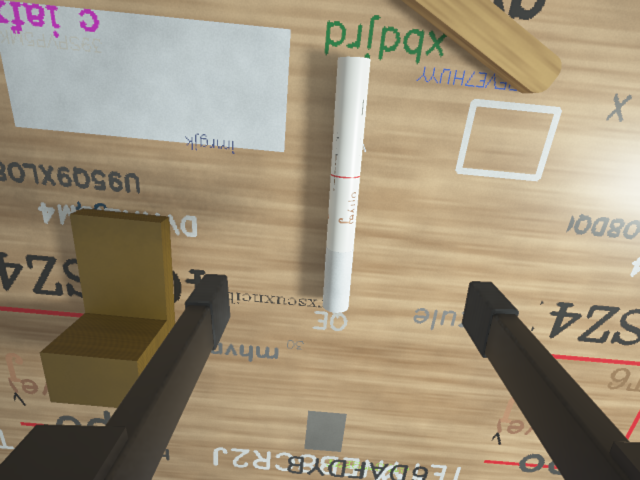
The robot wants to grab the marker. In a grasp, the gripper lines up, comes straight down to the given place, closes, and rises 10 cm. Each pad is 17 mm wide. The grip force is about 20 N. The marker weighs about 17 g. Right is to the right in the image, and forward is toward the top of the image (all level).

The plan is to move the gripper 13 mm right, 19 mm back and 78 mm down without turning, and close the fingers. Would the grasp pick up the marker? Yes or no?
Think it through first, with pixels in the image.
Open fingertips: (285, 260) and (435, 263)
Their height above the table: 3 mm
Way in: clear.
The fingers overlap it by 13 mm from their tips.
Width at the pads: 17 mm
Once gripped, the pads press on it head-on.
Weight: about 17 g
Center of mass: (343, 198), 41 mm horizontally from the middle of where it's gripped
The pads can hold that.
Answer: Yes
